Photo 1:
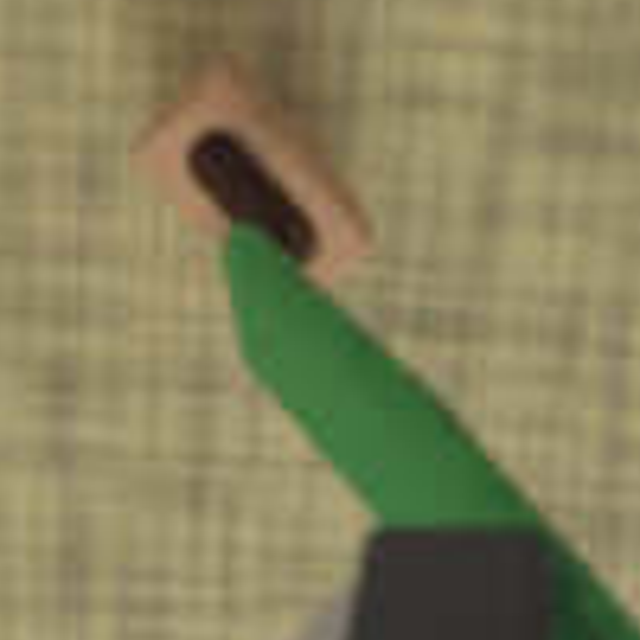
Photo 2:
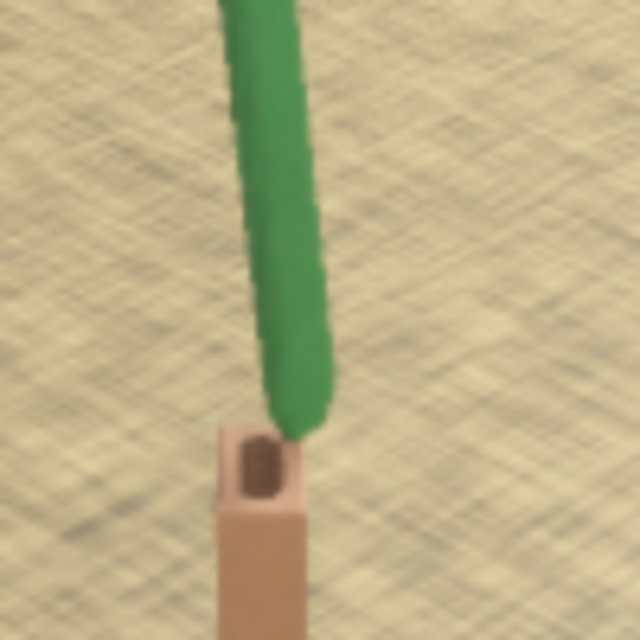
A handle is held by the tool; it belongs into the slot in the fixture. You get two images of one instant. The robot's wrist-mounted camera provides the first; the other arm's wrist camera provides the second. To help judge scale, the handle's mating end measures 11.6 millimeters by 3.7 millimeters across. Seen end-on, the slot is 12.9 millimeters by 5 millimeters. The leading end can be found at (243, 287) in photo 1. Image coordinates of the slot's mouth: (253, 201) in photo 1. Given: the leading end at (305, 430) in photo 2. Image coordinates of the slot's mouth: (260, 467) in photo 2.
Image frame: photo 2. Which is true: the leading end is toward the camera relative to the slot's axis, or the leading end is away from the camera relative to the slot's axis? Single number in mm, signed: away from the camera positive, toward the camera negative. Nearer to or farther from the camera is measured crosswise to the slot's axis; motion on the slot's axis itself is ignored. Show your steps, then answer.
Leading end at (305, 430), slot at (260, 467)
Gap along the axis ≈ 2.0 mm
Pushed straight in, it lands at (305, 446)
Its miss has a component of 20.9 px away from the camera
Scale that way ≈ 4.94 px/mm
Offset = 20.9 / 4.94 = 4.2 mm
Final answer: 4.2
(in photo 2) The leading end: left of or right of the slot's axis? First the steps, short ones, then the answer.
Leading end at (305, 430), slot at (260, 467)
Gap along the axis ≈ 2.0 mm
Pushed straight in, it lands at (305, 446)
Its miss has a component of 44.9 px right
Scale that way ≈ 8.99 px/mm
Offset = 44.9 / 8.99 = 5.0 mm
Final answer: Right
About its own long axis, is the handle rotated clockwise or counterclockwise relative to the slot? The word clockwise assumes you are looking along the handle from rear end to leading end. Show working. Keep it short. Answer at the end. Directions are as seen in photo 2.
Across its leading end, its midline runs from (297, 429) to (314, 431)
Matched to the slot, that would run from (295, 431) to (315, 429)
So it's rolled about 32° clockwise
Final answer: Clockwise
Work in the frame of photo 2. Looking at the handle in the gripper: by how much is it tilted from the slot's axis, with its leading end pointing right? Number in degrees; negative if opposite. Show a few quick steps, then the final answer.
Leading end at (305, 430)
30 mm back along its center line: (276, 169)
If it were straight, that would be at (305, 188)
The difference has a component of 29.0 px left
At about 9.47 px/mm, that's 29.0 / 9.47 = 3.1 mm
Its rear end leans asin(3.1 / 30) = 6° that way, so its leading end points right
Final answer: 6
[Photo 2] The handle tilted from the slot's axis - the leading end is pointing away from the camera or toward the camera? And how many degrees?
12° toward
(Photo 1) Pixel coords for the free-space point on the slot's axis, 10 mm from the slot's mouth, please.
(253, 214)
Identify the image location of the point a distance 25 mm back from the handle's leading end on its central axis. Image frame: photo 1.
(317, 366)
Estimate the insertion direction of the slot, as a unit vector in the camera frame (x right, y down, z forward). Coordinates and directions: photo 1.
[-0.15, -0.32, 0.94]
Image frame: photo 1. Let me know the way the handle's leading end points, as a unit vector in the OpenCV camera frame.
[-0.35, -0.38, 0.85]
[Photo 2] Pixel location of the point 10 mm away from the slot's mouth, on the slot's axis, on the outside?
(259, 390)
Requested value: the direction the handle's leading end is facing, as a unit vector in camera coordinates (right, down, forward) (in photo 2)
[0.11, 0.90, 0.43]
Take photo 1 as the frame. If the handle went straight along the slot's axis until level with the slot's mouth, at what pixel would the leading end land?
(243, 284)
